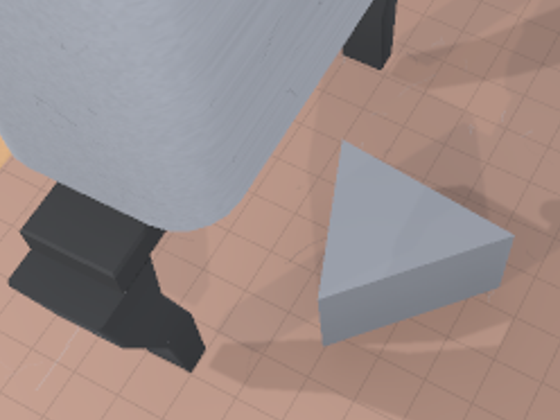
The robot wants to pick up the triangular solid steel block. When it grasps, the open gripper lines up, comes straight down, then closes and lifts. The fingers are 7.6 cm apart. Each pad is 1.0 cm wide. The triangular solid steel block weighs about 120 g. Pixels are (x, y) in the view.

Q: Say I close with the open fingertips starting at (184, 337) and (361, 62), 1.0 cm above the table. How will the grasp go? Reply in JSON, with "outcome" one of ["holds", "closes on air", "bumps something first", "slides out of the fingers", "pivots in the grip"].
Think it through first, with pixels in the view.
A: Way in: clear.
Between the pads: nothing. They close 0.5 cm to the side of it.
Answer: {"outcome": "closes on air"}
